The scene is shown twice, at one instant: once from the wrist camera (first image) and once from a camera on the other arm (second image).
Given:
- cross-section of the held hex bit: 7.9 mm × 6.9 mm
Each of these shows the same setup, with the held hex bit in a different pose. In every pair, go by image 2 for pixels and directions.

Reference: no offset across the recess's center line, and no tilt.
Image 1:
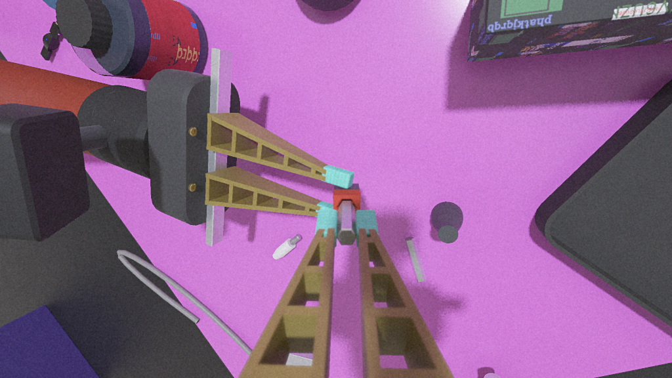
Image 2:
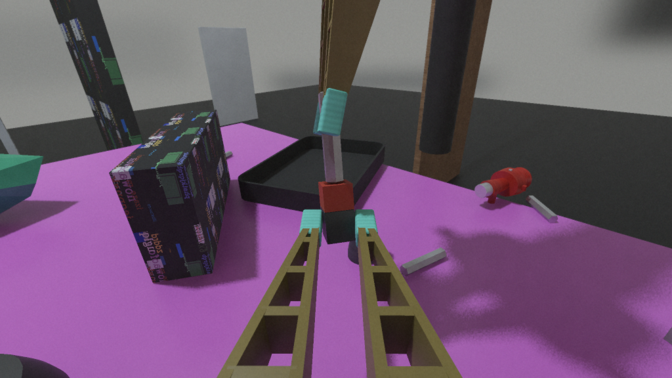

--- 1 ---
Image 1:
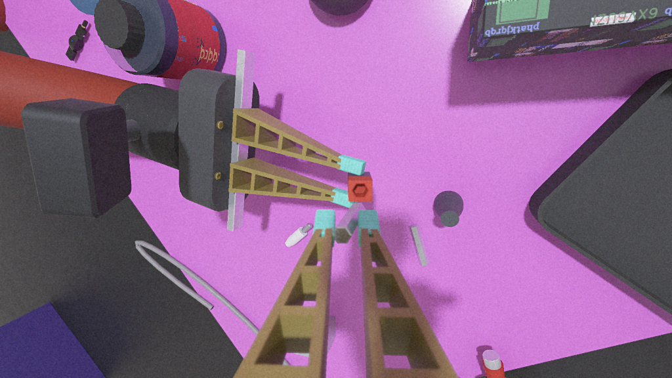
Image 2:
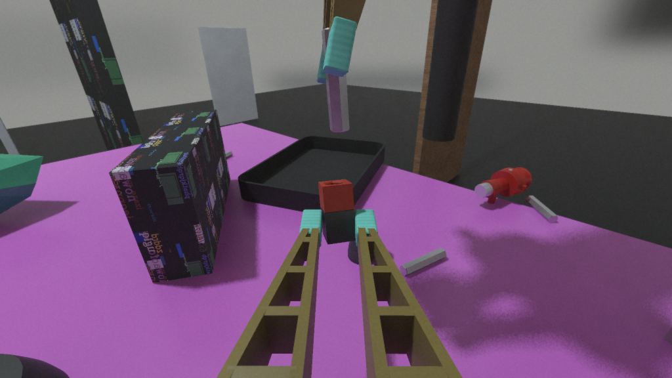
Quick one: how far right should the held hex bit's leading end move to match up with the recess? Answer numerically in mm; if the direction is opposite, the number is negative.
-3.7
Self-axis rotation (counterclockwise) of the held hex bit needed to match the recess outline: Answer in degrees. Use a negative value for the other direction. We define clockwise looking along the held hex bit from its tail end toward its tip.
-4
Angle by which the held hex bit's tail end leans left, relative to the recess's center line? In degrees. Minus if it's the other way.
0
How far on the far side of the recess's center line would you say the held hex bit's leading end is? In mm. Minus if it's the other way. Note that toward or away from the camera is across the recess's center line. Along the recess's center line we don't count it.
-1.3
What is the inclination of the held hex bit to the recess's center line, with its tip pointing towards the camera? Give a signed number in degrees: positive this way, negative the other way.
-12

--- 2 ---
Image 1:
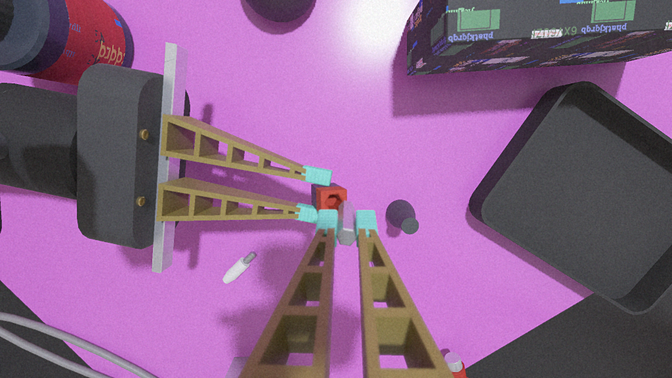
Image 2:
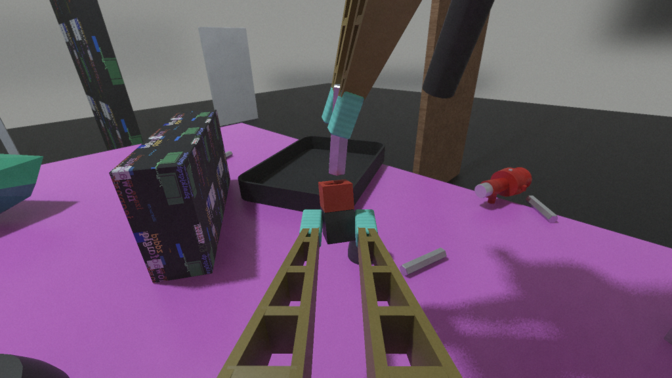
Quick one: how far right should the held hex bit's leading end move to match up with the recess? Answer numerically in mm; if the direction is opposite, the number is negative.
-1.2
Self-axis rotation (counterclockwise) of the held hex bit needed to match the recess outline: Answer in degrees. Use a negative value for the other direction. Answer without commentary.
11
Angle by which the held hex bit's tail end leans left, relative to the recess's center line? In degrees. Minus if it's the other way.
-8
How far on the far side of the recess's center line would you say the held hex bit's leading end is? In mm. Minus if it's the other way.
5.5
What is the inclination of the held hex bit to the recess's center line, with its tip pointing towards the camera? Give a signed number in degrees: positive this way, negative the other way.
-18

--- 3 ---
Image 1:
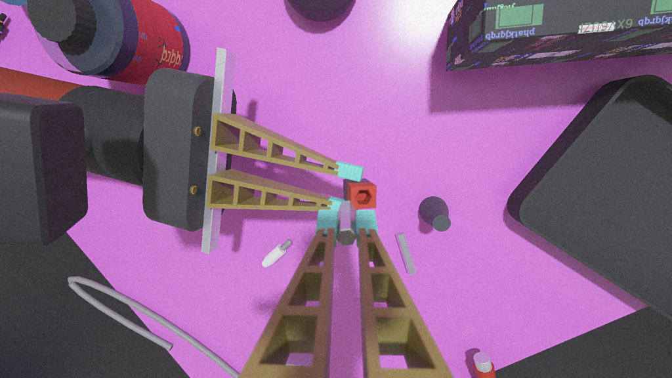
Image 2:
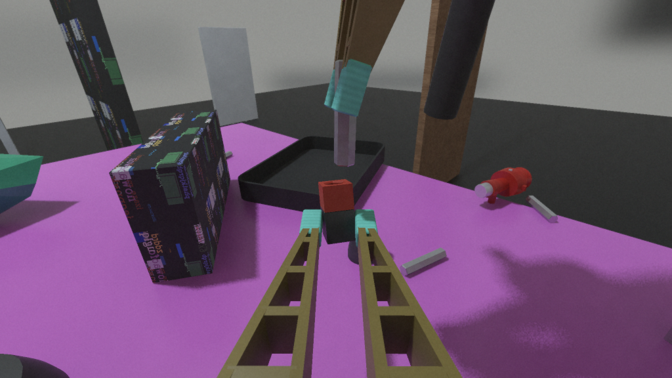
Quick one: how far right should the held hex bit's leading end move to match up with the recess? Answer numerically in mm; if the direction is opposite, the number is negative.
-4.3
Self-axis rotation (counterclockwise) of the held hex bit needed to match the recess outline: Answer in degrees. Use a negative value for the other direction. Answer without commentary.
-8
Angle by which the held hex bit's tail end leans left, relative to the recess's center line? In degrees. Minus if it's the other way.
-5
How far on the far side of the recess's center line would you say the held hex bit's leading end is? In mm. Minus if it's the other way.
-10.1
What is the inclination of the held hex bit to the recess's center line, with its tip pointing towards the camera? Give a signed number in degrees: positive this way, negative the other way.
-10

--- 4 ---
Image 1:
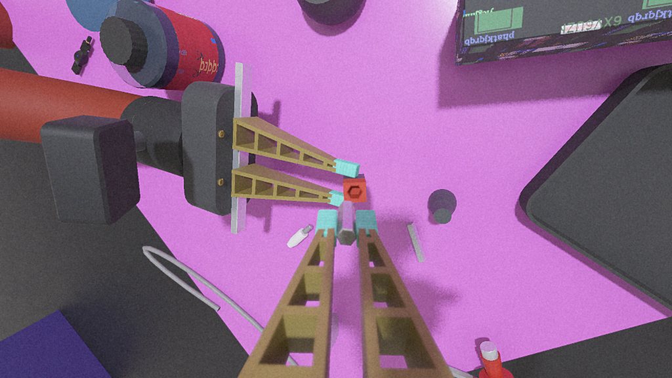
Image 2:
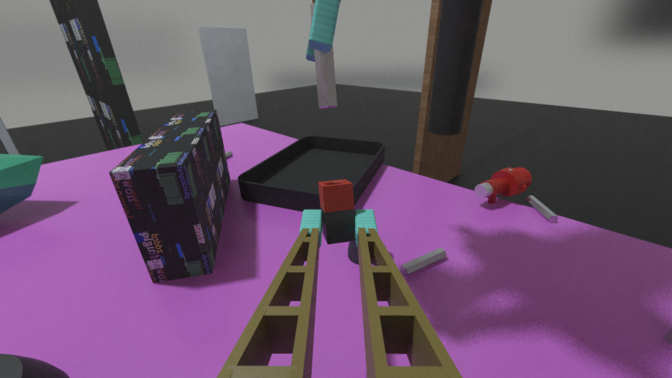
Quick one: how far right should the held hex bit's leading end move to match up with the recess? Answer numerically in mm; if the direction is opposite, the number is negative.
0.2
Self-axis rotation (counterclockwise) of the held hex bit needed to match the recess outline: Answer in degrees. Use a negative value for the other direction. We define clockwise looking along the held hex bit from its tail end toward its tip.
8
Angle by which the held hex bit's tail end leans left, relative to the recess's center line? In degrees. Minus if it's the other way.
0
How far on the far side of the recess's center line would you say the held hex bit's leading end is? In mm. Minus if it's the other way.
-4.8
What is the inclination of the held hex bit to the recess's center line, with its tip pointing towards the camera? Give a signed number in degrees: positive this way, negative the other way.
0
